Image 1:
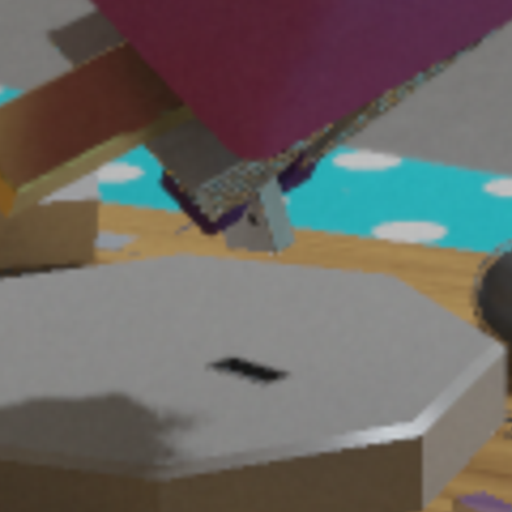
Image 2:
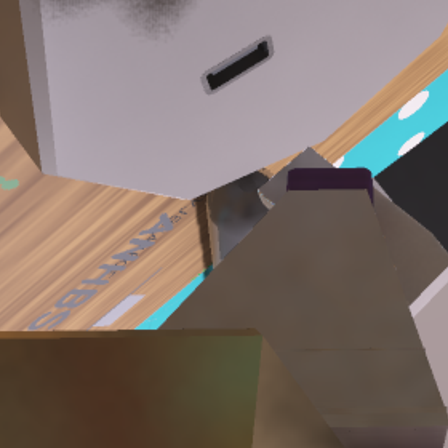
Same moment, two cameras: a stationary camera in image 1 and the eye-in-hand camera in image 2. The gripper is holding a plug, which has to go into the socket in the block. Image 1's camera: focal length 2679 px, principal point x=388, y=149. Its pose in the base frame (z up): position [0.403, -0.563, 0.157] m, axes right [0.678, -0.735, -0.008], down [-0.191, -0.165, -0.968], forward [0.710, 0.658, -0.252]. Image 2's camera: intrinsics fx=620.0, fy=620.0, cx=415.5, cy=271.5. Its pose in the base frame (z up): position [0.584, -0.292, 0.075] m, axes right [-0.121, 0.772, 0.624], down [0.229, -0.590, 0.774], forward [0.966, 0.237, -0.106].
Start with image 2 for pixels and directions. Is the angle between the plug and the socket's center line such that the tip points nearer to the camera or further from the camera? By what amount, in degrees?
further, 11°
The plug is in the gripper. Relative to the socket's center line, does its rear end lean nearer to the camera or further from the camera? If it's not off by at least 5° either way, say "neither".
nearer
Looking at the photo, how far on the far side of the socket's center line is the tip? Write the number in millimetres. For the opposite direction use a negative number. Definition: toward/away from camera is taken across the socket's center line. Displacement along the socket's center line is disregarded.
-3.4
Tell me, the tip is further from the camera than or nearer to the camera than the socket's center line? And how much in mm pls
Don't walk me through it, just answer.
nearer, 3.4 mm
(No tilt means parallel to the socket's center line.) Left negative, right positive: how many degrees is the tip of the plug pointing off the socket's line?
-11°
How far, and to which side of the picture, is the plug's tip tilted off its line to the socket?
11° to the left
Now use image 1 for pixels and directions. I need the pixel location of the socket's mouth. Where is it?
x=248, y=370
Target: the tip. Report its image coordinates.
x=261, y=245
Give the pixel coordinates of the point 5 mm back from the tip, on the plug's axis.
x=253, y=216
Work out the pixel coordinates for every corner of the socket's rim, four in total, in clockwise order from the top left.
x=209, y=365, x=232, y=358, x=287, y=375, x=264, y=383
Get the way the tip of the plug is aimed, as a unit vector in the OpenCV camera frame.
[0.26, 0.92, 0.30]
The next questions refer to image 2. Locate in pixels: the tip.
x=285, y=174
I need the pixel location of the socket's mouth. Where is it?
x=238, y=65
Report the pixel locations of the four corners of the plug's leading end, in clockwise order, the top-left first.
x=255, y=189, x=308, y=144, x=312, y=160, x=262, y=203
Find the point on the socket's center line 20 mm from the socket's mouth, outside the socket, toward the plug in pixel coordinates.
x=305, y=149
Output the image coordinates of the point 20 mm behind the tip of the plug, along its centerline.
x=369, y=244
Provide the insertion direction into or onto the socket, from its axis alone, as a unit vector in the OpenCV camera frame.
[-0.62, -0.77, 0.11]
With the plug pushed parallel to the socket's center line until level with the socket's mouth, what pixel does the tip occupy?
x=207, y=76
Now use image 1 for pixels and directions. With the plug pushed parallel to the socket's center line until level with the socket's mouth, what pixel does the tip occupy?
x=264, y=382
